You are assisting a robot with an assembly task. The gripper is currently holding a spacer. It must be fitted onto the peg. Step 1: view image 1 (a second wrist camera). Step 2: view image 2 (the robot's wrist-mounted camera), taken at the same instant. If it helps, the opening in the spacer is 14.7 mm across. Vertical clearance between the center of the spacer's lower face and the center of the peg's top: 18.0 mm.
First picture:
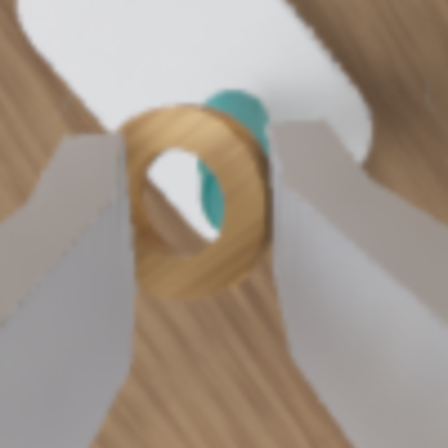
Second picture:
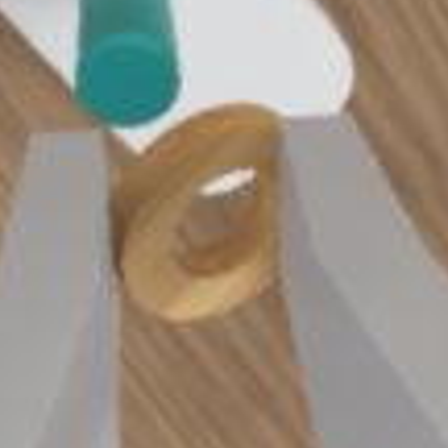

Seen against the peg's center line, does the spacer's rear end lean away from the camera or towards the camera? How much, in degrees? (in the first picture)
12.3 deg towards

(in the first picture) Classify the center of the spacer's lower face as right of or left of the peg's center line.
Left

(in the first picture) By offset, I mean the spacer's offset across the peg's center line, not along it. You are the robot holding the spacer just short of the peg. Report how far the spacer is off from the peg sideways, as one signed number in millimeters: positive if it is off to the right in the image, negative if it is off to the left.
-8 mm

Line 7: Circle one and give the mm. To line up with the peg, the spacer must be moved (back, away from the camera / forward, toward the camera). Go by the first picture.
Back, away from the camera, 7 mm

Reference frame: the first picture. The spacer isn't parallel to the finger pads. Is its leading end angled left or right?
Right

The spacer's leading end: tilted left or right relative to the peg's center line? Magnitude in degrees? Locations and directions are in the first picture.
25.4 deg right

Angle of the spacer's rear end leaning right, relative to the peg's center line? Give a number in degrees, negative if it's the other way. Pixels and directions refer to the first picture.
-25.4
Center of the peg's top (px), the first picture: x=245, y=201
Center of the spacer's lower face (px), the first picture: x=191, y=199
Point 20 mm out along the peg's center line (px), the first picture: x=252, y=245
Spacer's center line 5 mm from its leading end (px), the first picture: x=175, y=204
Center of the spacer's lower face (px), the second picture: x=203, y=198
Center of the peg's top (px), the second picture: x=128, y=85
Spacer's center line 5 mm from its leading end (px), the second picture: x=226, y=224
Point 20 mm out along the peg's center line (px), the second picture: x=131, y=162
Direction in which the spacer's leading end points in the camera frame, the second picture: [-0.46, -0.48, 0.75]
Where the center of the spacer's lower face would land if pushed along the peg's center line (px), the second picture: x=194, y=127
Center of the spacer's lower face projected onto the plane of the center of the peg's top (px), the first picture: x=189, y=163
